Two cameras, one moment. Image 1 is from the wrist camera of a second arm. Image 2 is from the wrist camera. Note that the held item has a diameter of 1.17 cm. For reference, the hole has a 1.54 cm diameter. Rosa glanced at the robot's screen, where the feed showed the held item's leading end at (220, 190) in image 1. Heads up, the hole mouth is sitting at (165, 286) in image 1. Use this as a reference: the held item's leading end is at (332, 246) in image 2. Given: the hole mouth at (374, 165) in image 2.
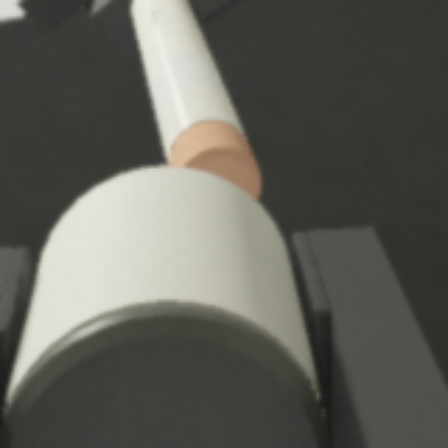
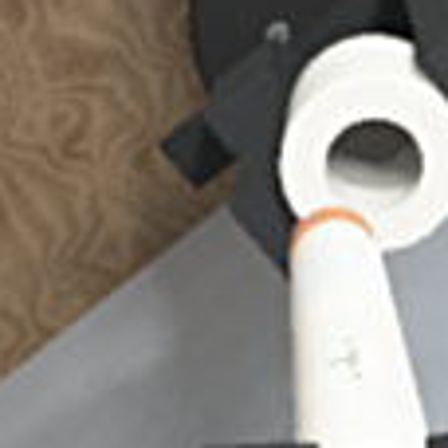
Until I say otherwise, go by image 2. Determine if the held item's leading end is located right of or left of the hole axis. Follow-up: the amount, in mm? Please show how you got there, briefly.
Leading end at (332, 246), hole at (374, 165)
Gap along the axis ≈ 22.9 mm
Pushed straight in, it lands at (335, 192)
Its miss has a component of 39.0 px left
Scale that way ≈ 6.6 px/mm
Offset = 39.0 / 6.6 = 5.9 mm
Final answer: left, 5.9 mm
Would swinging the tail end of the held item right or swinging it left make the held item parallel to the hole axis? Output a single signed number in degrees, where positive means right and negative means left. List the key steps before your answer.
Leading end at (332, 246)
50 mm back along its center line: (351, 371)
If it were straight, that would be at (324, 422)
The difference has a component of 26.3 px right
At about 9.9 px/mm, that's 26.3 / 9.9 = 2.7 mm
Its tail end leans asin(2.7 / 50) = 3° that way, so its leading end points left
Final answer: -3
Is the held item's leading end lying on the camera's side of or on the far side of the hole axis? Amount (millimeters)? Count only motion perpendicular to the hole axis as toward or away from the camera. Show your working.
Image 2: leading end at (332, 246), hole at (374, 165)
Image 1: leading end at (220, 190), hole at (165, 286)
Let g be the gap along the axis, d the offset away from image 2's camera, and s the offset to the right in image 2
s ≈ -5.9 mm
In image 2 it looks 10.6 mm out along the axis: 0.3 g + 0.95 d + 0.04 s = 10.6
In image 1 it looks 11.8 mm out along the axis: 0.49 g - 0.66 d - 0.57 s = 11.8
Solving: g = 22.9 mm, d = 4.2 mm
Final answer: far side, 4.2 mm
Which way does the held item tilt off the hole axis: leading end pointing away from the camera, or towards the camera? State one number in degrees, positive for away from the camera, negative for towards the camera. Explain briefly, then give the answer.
Leading end at (332, 246)
50 mm back along its center line: (351, 371)
If it were straight, that would be at (324, 422)
The difference has a component of 48.7 px towards the camera
At about 9.22 px/mm, that's 48.7 / 9.22 = 5.3 mm
Its tail end leans asin(5.3 / 50) = 6° that way, so its leading end points away from the camera
Final answer: 6
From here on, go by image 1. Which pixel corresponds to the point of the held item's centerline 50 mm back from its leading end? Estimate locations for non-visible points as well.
(177, 61)
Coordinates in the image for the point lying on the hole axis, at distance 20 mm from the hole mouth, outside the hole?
(166, 205)
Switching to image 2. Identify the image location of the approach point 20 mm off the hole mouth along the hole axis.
(376, 209)
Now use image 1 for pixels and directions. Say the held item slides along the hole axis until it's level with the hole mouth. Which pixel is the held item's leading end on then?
(229, 279)
